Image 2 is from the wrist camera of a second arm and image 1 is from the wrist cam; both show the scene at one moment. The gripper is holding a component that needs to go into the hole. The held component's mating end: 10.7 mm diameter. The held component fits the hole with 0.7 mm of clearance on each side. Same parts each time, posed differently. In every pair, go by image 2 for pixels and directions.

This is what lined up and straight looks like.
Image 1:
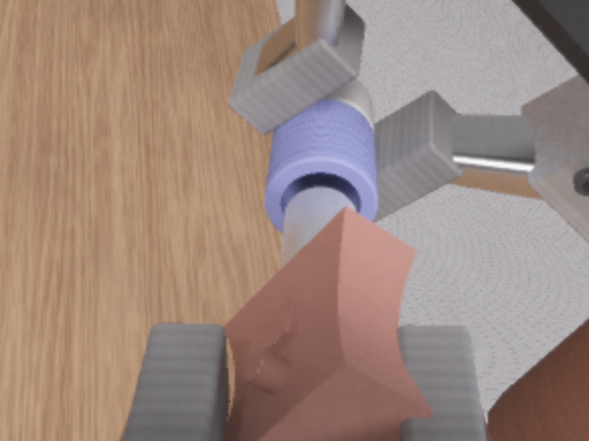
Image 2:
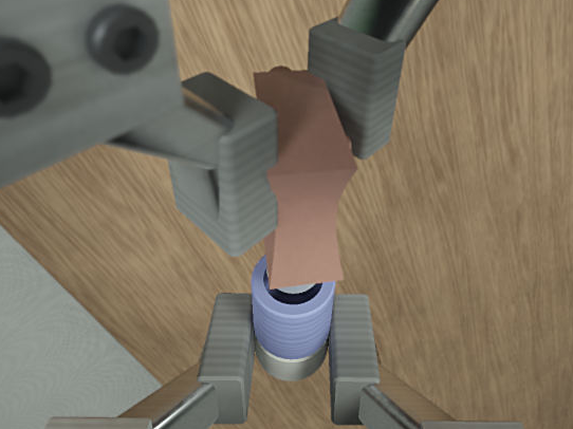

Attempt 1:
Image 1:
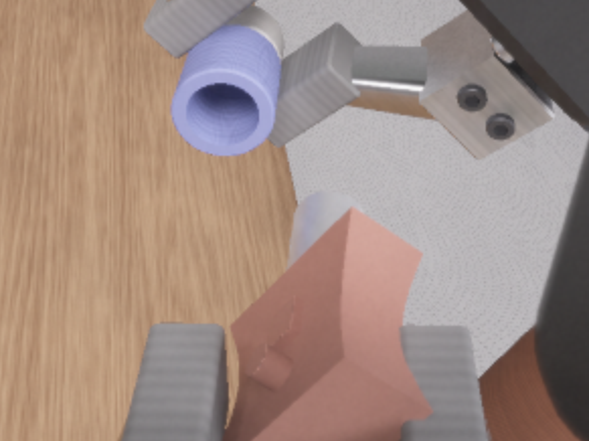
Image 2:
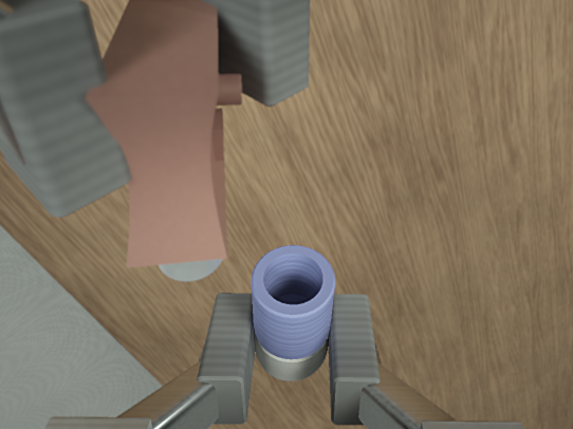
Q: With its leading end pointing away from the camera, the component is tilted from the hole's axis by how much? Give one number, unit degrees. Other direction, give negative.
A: -1

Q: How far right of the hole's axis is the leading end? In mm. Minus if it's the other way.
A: -18.0

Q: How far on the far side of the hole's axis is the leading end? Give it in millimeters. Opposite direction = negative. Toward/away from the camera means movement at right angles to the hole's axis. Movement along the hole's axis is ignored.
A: -6.3
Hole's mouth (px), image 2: (293, 277)
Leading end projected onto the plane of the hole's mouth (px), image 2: (202, 317)

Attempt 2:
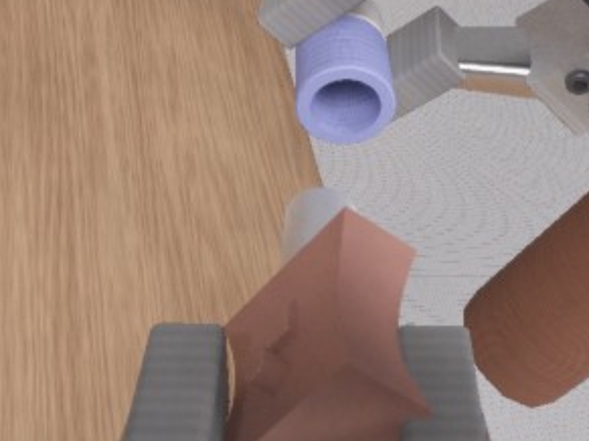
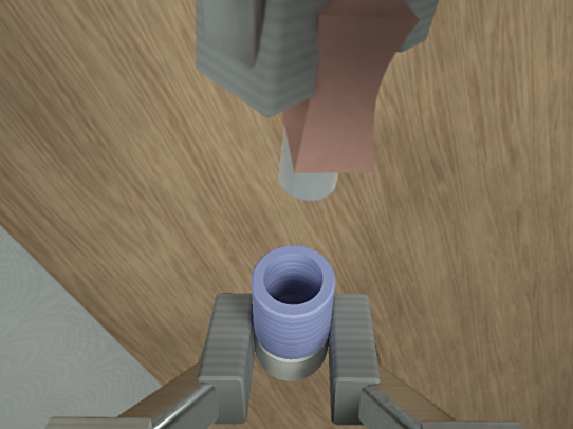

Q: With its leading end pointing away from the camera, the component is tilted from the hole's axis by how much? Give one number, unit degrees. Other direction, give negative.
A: 1

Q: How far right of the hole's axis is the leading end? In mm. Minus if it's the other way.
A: 1.9

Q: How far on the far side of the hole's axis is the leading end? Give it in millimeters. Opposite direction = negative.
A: 4.8
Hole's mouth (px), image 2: (293, 277)
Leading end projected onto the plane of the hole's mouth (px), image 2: (303, 258)

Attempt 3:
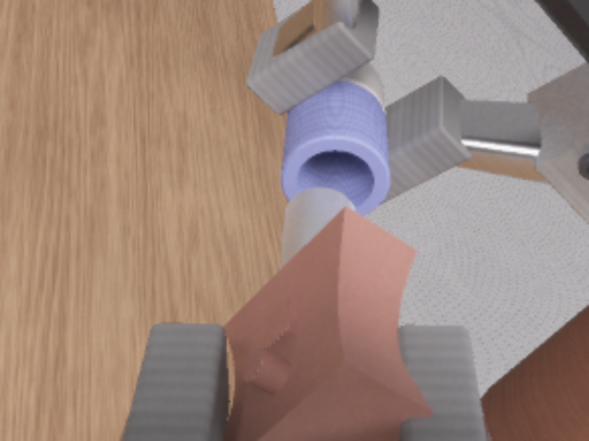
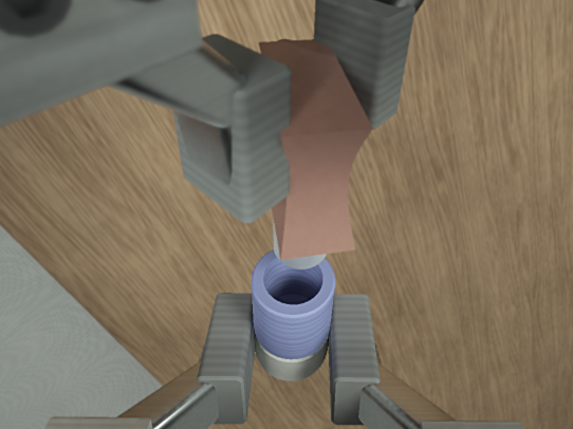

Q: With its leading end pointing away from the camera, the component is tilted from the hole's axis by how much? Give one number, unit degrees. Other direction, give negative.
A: 0

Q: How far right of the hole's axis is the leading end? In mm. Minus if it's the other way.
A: 1.3

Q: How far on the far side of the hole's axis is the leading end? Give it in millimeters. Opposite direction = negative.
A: 1.7
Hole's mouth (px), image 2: (293, 277)
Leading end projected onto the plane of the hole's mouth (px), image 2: (299, 270)

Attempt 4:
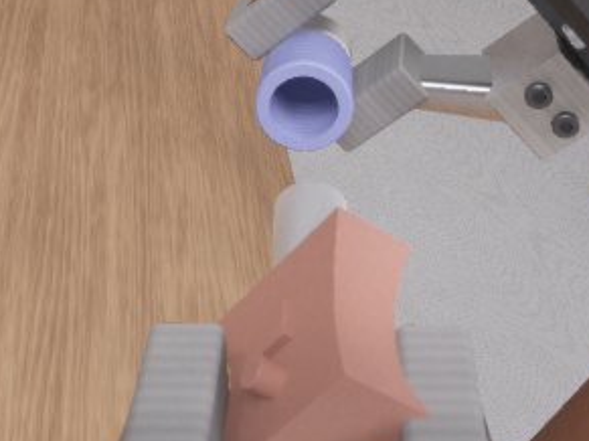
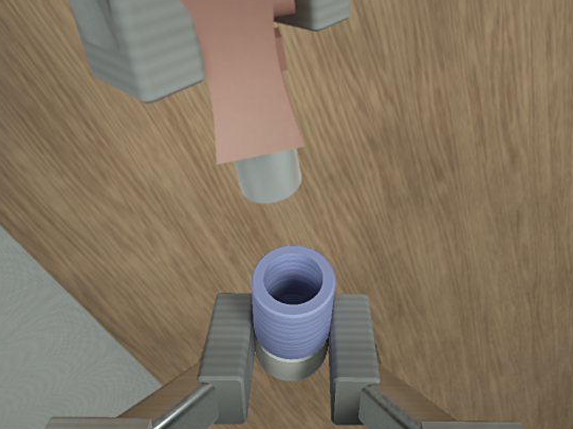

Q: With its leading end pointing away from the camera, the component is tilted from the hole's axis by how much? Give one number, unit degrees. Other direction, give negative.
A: -7

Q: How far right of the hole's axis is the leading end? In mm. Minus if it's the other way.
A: -4.2

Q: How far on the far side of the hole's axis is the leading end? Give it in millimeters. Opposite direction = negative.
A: 1.2
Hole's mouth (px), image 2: (293, 277)
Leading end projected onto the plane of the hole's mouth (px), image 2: (272, 272)
